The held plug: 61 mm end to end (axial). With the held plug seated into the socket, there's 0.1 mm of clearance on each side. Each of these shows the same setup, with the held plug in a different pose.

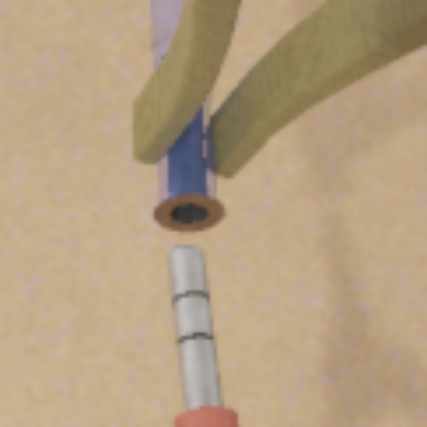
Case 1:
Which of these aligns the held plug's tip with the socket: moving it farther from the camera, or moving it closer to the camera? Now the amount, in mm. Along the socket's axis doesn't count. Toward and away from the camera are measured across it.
3 mm farther
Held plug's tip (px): [184, 251]
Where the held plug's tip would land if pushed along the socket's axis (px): [182, 204]

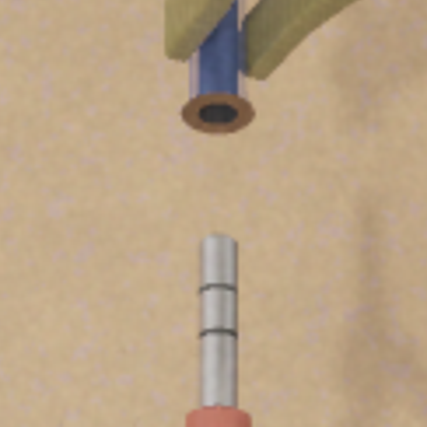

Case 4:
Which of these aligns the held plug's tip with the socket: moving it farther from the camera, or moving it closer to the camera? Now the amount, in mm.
0 mm
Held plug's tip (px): [218, 239]
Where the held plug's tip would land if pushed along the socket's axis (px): [218, 114]

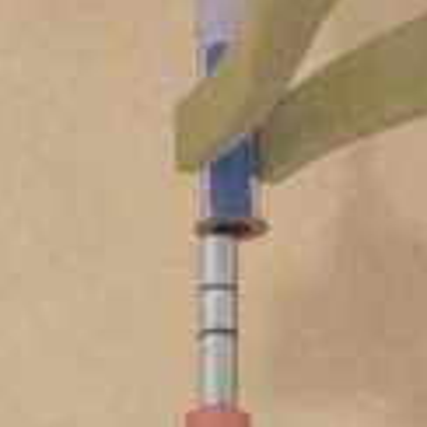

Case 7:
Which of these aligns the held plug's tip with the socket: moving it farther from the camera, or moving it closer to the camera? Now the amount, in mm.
0 mm
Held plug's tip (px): [218, 239]
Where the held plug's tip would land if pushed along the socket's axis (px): [217, 228]

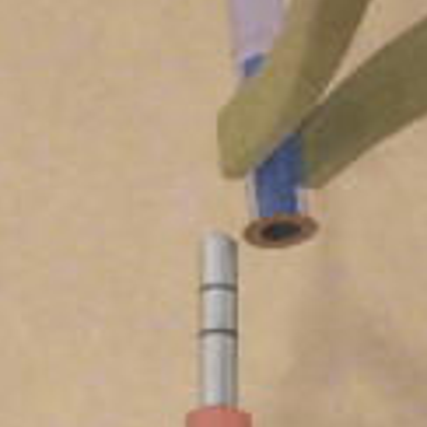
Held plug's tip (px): [218, 239]
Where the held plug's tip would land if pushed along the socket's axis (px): [217, 237]

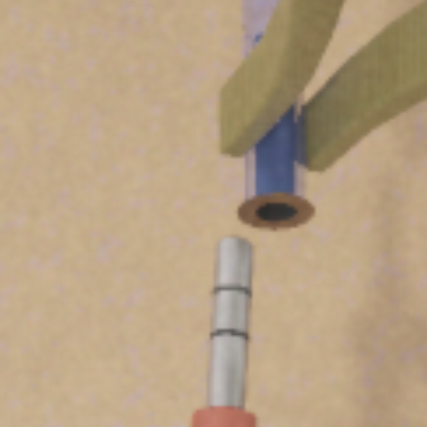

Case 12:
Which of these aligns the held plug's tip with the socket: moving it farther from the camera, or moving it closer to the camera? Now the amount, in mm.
5 mm closer
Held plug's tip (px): [235, 241]
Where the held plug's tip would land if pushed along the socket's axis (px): [235, 228]

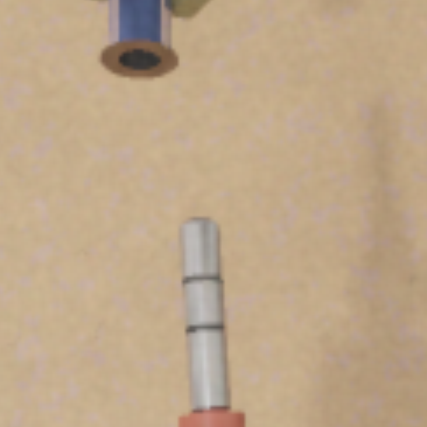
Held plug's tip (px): [198, 221]
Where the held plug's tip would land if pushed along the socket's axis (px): [199, 61]

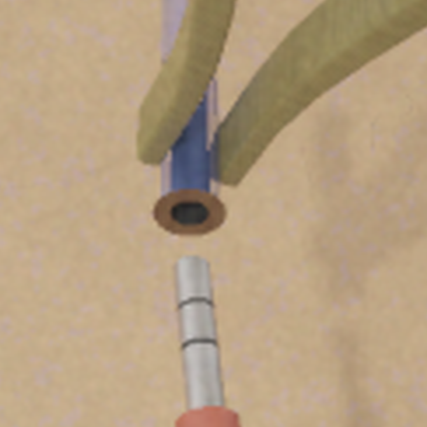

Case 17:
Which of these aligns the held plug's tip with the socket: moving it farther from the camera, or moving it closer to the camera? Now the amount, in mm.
4 mm closer
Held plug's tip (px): [190, 262]
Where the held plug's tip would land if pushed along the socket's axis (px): [190, 227]

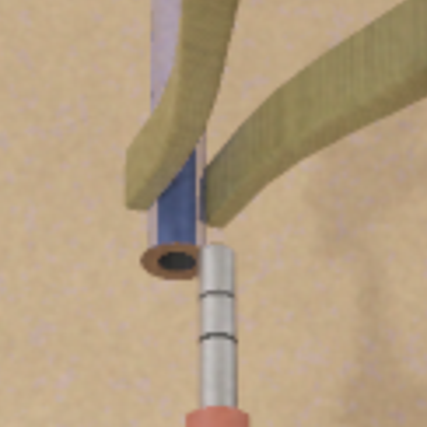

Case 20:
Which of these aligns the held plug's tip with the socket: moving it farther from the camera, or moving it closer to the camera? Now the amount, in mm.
4 mm farther
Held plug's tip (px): [217, 250]
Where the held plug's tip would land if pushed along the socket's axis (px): [217, 249]
